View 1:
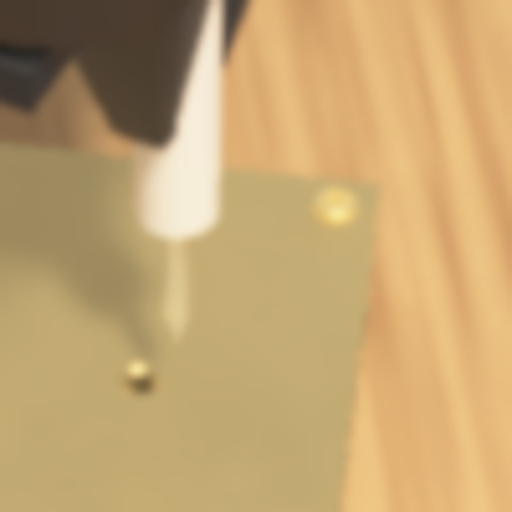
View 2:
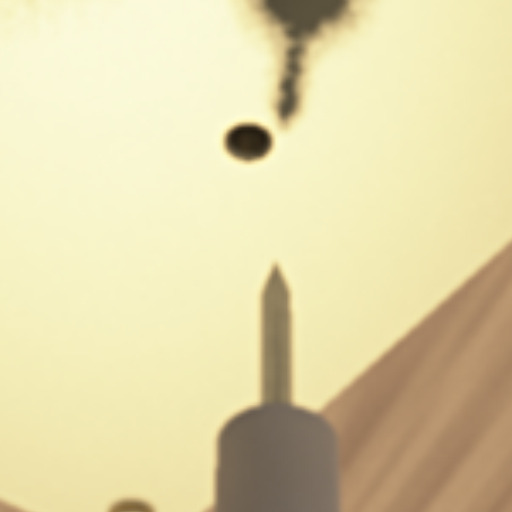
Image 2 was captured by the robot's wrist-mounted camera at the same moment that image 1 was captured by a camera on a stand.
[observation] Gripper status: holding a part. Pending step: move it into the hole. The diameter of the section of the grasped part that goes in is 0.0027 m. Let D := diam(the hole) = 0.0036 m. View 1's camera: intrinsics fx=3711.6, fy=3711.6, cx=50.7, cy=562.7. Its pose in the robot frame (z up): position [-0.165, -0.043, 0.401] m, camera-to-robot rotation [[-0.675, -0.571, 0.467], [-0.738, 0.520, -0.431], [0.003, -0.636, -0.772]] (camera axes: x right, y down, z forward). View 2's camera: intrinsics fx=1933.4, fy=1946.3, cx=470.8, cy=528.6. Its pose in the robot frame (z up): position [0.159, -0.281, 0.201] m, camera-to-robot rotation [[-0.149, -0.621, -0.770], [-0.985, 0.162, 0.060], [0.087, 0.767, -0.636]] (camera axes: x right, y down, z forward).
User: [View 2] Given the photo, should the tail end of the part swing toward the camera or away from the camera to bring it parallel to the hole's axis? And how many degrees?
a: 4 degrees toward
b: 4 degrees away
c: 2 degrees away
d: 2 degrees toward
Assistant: c

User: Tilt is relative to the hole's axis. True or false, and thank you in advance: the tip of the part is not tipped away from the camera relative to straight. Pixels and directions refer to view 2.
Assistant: False

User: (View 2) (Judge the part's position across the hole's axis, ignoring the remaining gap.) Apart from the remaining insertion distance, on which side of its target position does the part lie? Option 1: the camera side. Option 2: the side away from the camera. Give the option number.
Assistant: 2

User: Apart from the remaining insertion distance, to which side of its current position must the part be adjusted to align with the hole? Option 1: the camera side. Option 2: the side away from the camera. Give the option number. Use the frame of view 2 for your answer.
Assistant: 1

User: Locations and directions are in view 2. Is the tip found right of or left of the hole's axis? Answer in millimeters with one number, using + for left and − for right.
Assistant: -2

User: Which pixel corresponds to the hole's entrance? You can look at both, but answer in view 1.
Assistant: x=139, y=380

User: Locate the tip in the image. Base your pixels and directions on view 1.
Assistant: x=176, y=340

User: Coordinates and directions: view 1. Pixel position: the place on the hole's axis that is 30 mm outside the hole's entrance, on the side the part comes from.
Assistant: x=145, y=206

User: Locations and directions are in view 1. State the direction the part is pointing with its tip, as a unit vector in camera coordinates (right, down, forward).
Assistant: [0.03, 0.65, 0.76]

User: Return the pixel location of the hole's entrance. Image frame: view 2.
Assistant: x=248, y=142

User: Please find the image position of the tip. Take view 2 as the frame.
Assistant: x=275, y=262

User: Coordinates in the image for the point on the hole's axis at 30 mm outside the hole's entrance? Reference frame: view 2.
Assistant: x=253, y=390

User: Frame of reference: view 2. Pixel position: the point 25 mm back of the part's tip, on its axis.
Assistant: x=277, y=475

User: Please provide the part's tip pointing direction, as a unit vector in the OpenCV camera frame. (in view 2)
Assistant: [-0.07, -0.75, 0.66]

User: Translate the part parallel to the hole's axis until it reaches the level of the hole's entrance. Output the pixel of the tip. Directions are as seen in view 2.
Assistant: x=273, y=183

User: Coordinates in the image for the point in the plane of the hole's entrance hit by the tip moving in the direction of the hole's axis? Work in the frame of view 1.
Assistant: x=174, y=398

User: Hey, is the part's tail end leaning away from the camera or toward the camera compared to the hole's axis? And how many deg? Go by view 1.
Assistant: away, 1 degree

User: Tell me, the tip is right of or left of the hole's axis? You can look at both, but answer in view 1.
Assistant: right
